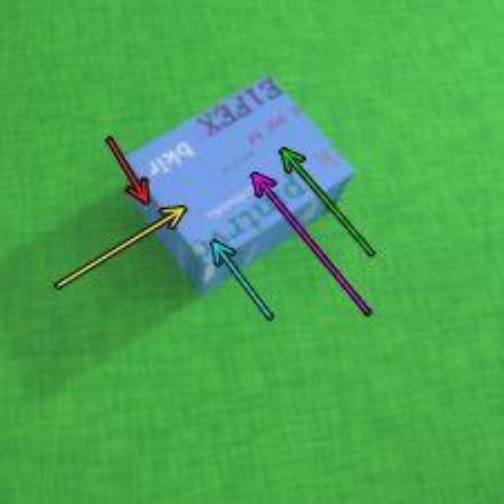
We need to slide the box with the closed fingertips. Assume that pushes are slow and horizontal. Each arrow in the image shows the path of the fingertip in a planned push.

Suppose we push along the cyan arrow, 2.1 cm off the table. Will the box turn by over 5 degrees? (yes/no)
yes
